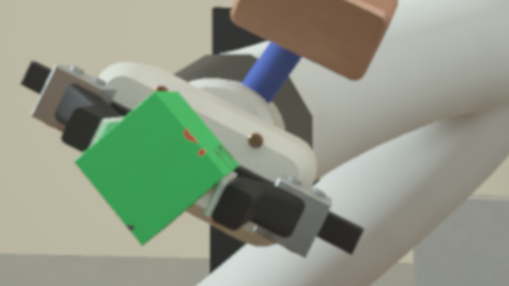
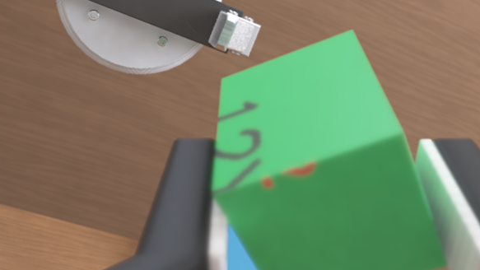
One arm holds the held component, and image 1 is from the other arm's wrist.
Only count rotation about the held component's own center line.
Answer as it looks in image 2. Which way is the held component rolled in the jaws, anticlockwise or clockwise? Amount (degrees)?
23° anticlockwise
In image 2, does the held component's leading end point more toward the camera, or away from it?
away
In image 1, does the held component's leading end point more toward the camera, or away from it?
toward
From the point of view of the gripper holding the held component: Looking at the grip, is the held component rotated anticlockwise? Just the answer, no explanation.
yes
